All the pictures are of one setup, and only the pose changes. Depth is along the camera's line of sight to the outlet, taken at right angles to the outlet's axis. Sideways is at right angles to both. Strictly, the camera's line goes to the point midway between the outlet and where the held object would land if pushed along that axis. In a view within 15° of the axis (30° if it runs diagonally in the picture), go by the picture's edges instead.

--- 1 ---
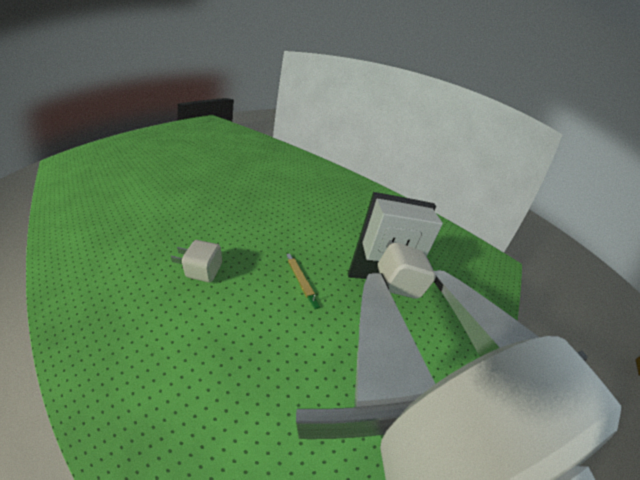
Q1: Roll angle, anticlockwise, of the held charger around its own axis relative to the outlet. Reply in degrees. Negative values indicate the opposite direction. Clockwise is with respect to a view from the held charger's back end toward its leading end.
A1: -11
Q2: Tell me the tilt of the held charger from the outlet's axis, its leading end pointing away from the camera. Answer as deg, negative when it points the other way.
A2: 3
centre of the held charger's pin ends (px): (395,245)
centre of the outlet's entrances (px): (400,242)

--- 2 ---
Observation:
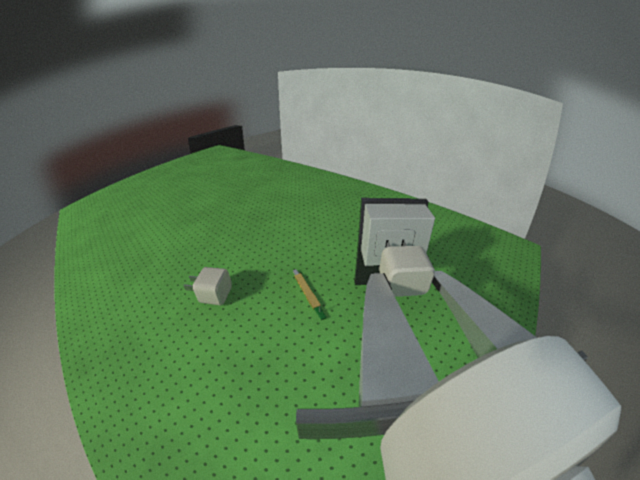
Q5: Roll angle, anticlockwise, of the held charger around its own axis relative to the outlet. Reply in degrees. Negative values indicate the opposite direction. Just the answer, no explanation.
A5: 0
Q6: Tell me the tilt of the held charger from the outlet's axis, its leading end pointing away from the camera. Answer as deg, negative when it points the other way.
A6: 0
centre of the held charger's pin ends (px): (395,245)
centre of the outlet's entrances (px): (394,243)

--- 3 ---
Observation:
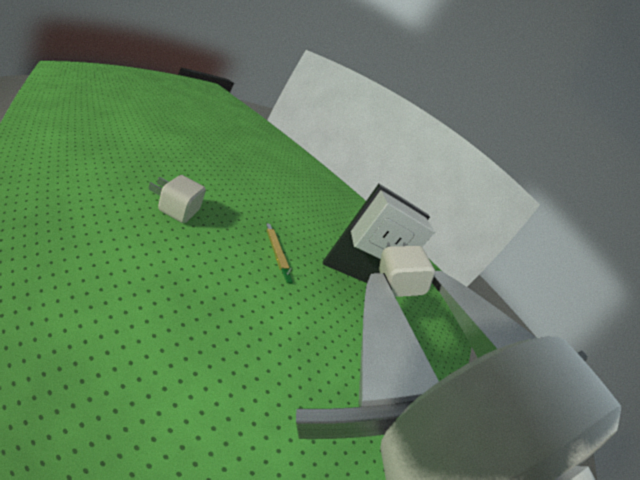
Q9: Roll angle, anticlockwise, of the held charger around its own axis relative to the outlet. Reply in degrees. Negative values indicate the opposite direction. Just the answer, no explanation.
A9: 30
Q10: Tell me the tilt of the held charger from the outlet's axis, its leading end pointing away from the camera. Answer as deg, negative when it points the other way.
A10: 0
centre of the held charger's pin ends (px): (395,245)
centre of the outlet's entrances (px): (392,237)

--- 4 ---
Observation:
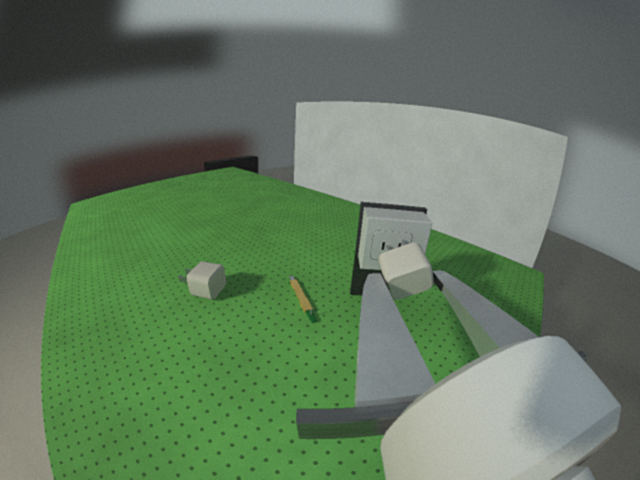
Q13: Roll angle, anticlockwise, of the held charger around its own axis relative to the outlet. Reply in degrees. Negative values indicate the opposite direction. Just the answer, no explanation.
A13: 25
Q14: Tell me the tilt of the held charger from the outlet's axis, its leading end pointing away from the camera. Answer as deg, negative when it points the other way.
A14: -9
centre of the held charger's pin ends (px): (395,245)
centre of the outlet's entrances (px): (391,246)

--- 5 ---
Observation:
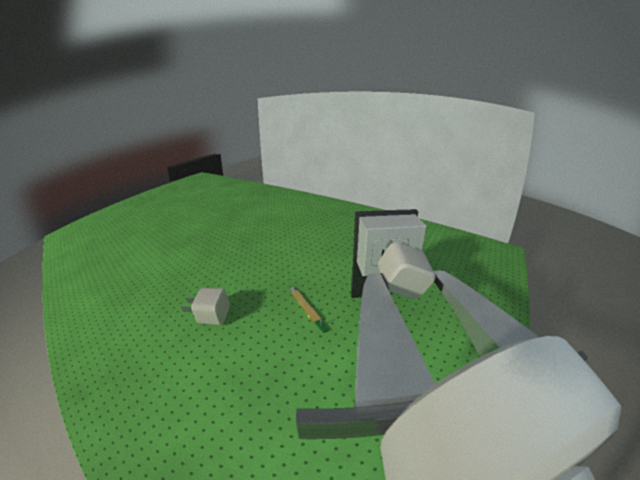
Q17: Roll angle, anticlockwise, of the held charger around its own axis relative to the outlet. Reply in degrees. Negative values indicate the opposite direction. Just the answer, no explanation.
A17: -24
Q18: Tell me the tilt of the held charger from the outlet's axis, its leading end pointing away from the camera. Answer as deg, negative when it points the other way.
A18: -2
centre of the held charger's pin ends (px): (395,245)
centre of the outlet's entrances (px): (390,252)

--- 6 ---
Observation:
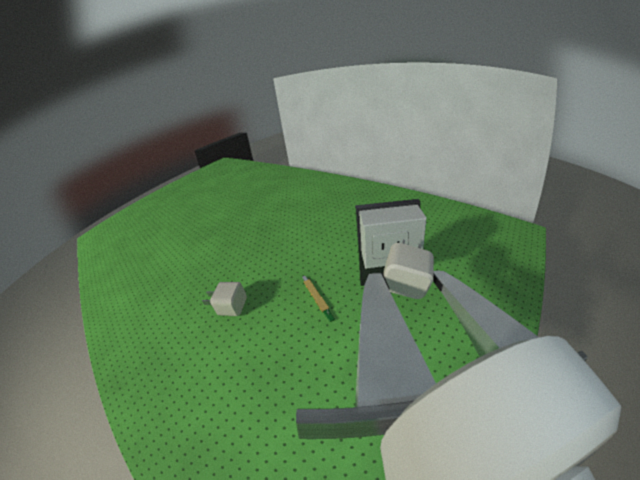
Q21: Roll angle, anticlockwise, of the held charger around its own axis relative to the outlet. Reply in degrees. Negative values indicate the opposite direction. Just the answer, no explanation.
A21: -13
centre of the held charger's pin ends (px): (411,245)
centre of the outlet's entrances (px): (390,245)

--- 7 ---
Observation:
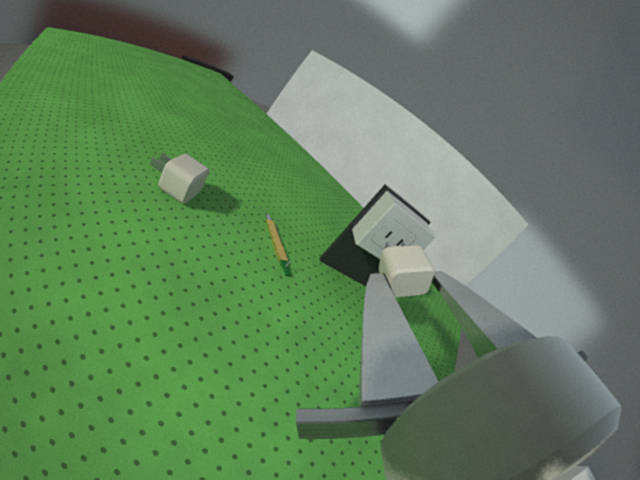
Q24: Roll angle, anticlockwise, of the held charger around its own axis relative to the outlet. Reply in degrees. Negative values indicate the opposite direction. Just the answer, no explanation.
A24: 37
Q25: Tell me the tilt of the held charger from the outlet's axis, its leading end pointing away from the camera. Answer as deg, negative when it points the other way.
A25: -2
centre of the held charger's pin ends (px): (394,245)
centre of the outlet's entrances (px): (394,238)

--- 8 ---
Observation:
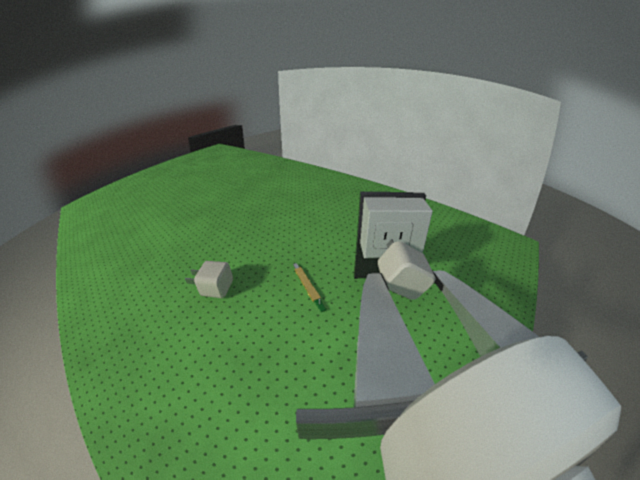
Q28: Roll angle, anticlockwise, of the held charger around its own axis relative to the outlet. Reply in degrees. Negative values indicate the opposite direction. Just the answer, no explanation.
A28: -31
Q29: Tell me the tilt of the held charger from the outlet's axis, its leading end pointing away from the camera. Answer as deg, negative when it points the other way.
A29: 0
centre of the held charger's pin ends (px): (395,245)
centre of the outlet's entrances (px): (393,235)
